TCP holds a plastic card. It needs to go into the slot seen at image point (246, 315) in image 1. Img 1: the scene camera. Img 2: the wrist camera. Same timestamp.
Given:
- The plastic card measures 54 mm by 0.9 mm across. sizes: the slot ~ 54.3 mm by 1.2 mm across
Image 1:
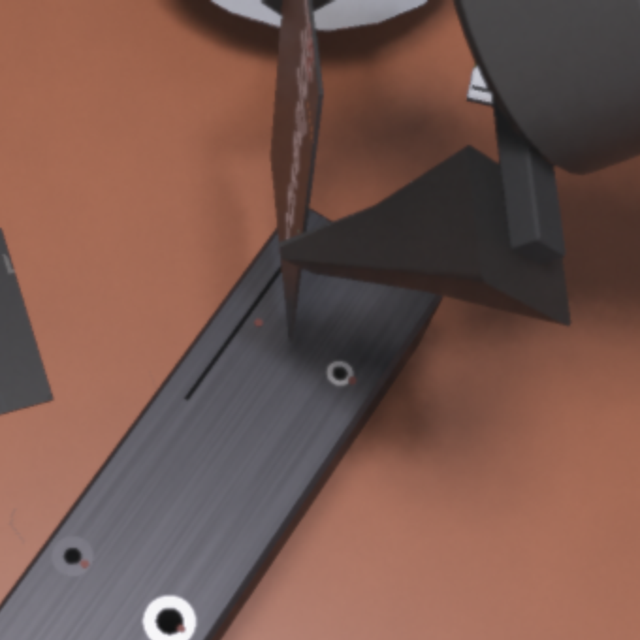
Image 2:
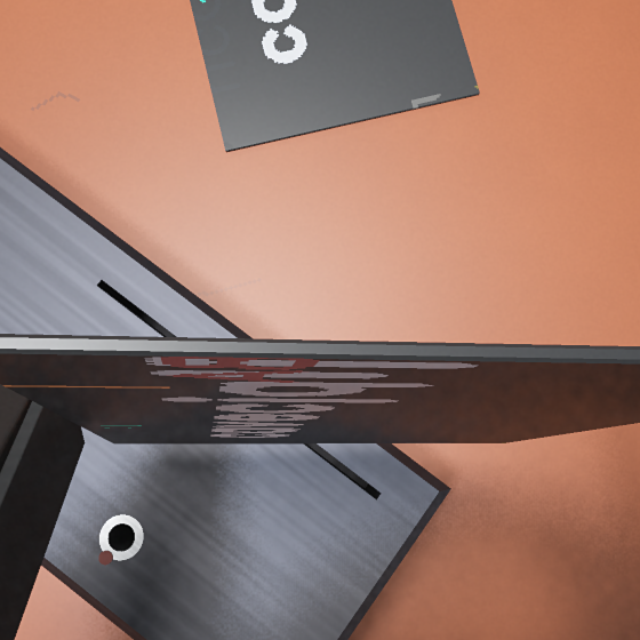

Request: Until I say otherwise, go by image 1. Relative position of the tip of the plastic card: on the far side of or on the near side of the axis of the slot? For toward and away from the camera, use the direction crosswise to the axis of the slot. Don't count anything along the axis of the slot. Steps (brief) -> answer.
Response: Tip at [280, 246], slot at [246, 315]
Gap along the axis ≈ 12.9 mm
Pushed straight in, it lands at [275, 270]
Its miss has a component of 50.1 px to the far side
Scale that way ≈ 3.62 px/mm
Offset = 50.1 / 3.62 = 13.8 mm
Answer: far side

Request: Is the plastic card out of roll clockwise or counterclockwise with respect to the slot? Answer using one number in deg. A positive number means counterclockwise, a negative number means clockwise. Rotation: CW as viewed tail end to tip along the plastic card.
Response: 37

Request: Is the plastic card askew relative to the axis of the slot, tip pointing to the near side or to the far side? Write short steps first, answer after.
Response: If it were straight, the plastic card would be seen about 29° from end-on
It's seen about 35° from end-on
Its tail end leans 35 - 29 = 6° to the far side, so its tip points to the near side
Answer: near side

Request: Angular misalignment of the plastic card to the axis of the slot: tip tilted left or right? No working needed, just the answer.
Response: right
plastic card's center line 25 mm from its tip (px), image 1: [287, 182]
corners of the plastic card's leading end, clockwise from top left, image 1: [270, 161], [274, 161], [292, 337], [288, 337]
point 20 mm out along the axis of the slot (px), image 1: [254, 279]
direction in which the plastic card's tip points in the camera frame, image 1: [0.03, 0.45, 0.89]
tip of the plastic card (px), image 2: [315, 440]
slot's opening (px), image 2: [236, 387]
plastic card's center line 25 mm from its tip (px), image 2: [341, 429]
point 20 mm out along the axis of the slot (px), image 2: [223, 379]
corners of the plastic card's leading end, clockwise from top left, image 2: [124, 436], [492, 437], [493, 443], [124, 443]
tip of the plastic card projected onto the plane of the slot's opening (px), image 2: [315, 440]

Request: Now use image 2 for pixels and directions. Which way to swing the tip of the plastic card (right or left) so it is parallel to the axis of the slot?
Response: right
